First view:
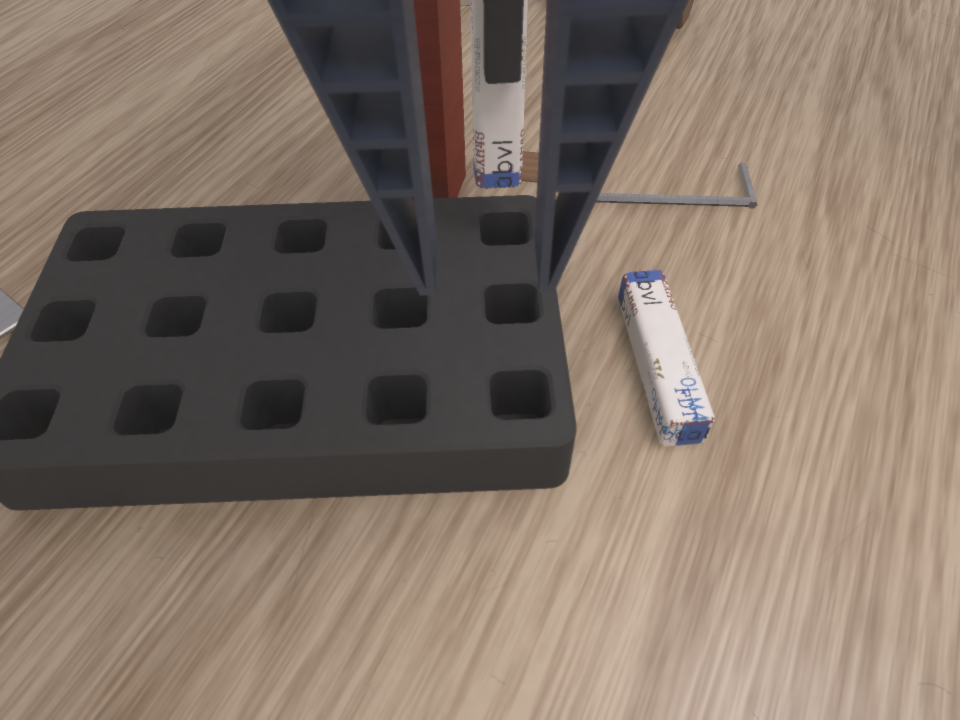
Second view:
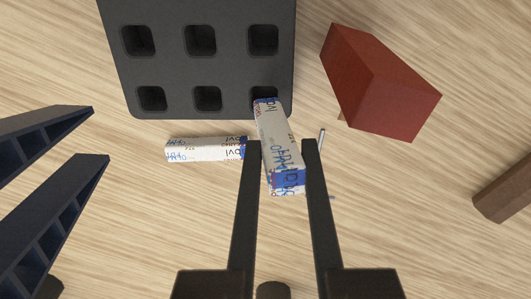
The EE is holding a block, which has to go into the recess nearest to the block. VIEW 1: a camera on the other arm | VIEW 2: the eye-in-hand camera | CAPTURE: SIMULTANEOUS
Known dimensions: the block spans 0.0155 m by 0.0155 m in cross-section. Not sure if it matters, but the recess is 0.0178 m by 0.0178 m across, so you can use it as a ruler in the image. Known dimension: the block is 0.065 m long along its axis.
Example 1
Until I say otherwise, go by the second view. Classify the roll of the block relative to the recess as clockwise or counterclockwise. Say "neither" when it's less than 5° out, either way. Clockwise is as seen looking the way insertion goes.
neither

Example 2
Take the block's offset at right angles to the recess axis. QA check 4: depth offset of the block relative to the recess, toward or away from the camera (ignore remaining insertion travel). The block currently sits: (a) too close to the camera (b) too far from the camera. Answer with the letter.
a

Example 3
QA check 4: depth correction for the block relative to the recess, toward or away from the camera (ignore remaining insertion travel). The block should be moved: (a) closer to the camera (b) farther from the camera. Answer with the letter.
b

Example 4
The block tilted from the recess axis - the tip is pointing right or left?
Left

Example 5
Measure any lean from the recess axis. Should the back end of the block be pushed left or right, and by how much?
Left, 9°
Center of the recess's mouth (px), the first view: [504, 226]
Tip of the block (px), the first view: [497, 177]
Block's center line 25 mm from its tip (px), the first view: [497, 106]
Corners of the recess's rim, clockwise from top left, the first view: [478, 210], [527, 208], [531, 242], [481, 243]
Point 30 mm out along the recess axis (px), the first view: [506, 155]
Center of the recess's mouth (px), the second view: [264, 99]
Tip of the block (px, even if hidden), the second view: [266, 109]
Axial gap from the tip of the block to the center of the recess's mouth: 19.7 mm
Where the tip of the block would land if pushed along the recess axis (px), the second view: [267, 95]
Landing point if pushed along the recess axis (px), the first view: [496, 222]
